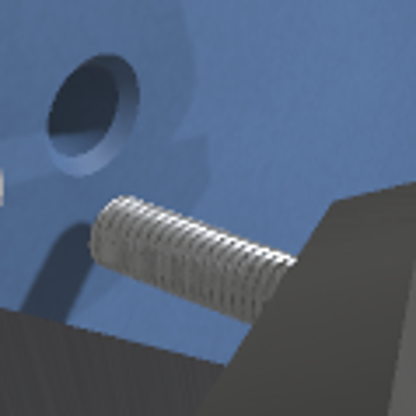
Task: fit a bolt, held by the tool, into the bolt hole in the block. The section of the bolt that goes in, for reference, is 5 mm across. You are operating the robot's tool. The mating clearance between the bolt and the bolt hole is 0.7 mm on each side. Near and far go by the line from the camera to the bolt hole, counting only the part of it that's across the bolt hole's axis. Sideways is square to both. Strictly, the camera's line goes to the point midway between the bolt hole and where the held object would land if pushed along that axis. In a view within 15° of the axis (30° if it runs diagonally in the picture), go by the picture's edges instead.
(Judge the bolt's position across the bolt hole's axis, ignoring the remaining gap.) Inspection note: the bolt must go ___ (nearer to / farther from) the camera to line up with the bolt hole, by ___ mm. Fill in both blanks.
Nearer to, 4 mm
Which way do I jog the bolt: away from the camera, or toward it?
toward
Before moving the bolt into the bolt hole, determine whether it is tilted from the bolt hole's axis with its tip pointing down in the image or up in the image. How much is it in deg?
Down, 3°
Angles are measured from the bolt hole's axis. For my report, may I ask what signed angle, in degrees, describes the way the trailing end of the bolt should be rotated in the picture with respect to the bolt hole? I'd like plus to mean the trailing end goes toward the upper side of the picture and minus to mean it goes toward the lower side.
-3°
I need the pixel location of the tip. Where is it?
x=114, y=231
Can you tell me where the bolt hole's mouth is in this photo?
x=94, y=115
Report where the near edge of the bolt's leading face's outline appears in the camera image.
x=92, y=222
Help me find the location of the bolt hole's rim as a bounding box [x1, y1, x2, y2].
[58, 68, 129, 161]
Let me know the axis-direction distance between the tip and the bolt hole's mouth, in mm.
2 mm
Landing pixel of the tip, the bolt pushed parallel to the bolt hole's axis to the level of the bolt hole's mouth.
x=90, y=220
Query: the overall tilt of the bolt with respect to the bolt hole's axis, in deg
3°
